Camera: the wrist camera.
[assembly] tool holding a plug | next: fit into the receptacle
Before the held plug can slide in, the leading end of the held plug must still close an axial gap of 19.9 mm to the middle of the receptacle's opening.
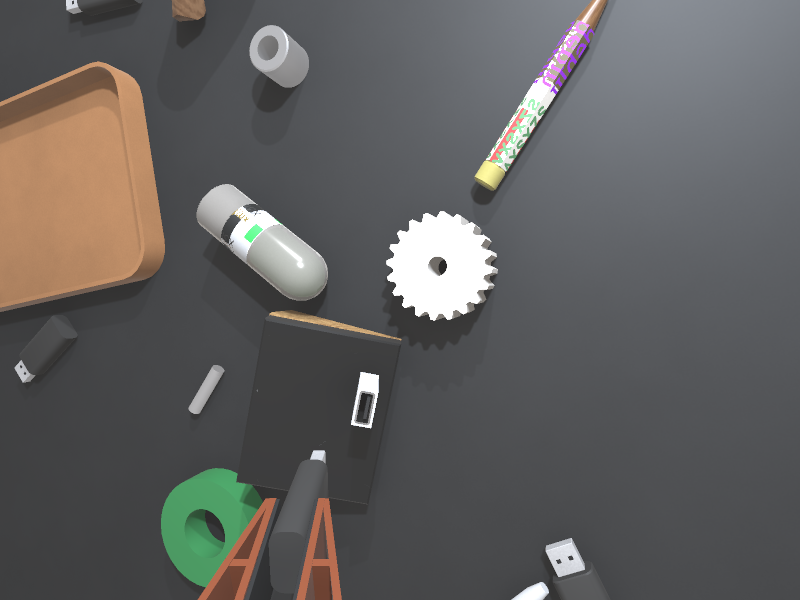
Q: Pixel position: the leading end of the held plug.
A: (319, 465)
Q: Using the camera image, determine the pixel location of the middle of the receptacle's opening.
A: (364, 408)
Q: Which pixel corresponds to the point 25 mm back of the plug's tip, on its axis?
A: (306, 506)
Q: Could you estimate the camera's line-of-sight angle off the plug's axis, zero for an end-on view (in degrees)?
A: 30
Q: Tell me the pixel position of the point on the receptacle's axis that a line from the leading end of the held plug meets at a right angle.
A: (362, 426)
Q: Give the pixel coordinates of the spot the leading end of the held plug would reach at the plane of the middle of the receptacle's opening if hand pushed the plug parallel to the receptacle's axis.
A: (325, 443)
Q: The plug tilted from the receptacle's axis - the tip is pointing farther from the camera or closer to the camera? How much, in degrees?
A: 4° closer
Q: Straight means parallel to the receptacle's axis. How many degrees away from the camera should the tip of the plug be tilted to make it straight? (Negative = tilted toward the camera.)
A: 4°
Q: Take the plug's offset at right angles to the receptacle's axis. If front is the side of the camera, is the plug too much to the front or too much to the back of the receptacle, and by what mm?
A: Too much to the back, 17.6 mm.
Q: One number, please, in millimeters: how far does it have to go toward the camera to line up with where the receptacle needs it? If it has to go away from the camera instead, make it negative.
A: +17.6 mm
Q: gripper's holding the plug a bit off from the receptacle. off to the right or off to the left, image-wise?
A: to the left
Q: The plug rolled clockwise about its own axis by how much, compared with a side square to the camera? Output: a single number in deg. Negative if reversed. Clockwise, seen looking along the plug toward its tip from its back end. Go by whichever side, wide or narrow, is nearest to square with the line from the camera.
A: -18
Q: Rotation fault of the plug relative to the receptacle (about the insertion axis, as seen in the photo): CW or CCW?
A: CCW
